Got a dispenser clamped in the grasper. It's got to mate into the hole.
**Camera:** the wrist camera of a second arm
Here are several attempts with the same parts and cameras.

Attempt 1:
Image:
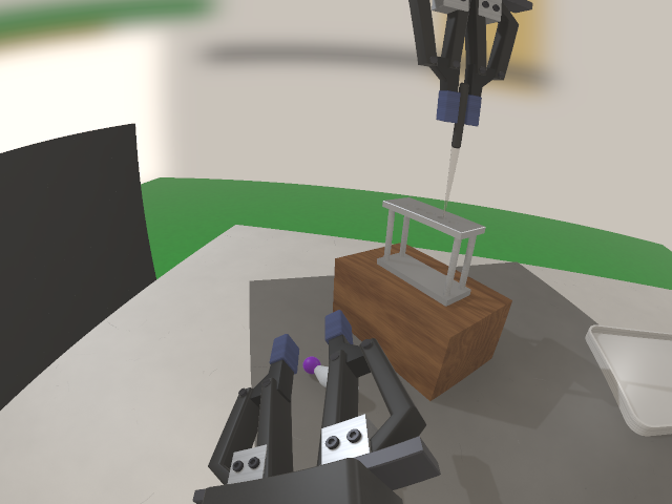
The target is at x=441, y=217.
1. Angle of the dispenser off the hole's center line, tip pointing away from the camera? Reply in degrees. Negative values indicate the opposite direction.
3
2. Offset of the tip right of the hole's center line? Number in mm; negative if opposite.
0.9
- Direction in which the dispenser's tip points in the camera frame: [-0.06, 0.87, 0.50]

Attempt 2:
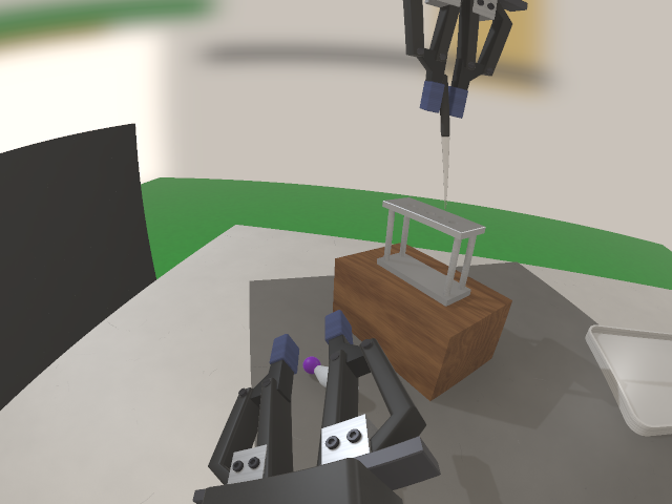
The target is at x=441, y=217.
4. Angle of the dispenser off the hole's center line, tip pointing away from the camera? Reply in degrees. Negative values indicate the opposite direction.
-5
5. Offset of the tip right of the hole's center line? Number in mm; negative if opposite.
1.4
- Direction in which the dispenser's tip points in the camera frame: [0.05, 0.94, 0.33]

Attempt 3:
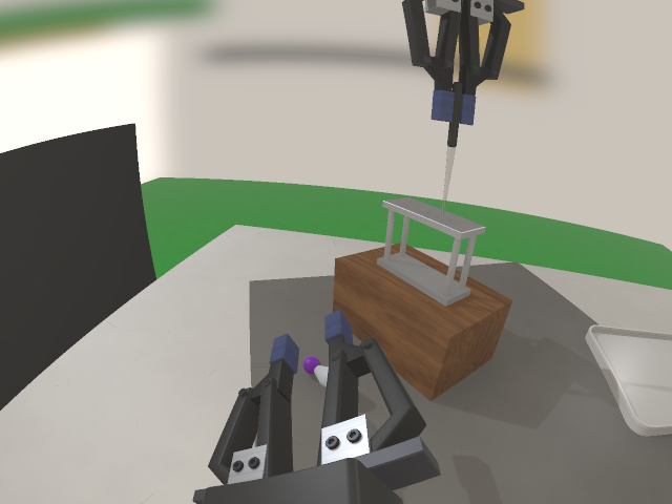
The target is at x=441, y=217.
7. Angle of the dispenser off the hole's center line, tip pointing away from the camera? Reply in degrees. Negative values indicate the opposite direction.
0
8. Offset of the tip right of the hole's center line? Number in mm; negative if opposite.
0.0
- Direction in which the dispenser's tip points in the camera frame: [-0.04, 0.90, 0.44]

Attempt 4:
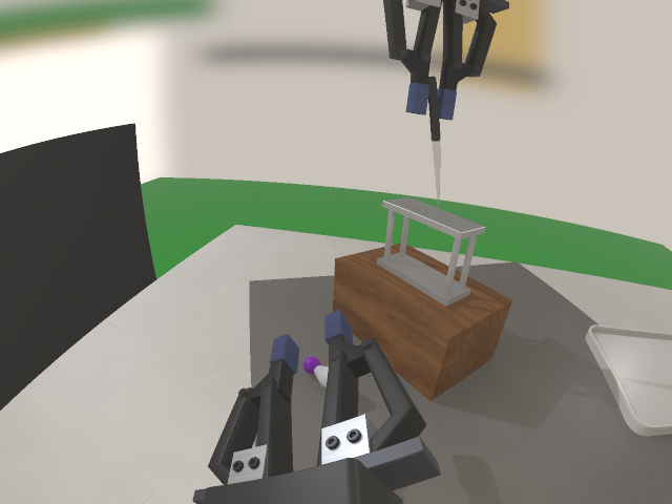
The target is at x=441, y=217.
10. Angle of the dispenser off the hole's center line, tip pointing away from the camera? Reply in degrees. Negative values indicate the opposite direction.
5
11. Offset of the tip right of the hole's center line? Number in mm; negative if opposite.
-3.3
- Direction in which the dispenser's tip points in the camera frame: [0.13, 0.88, 0.46]
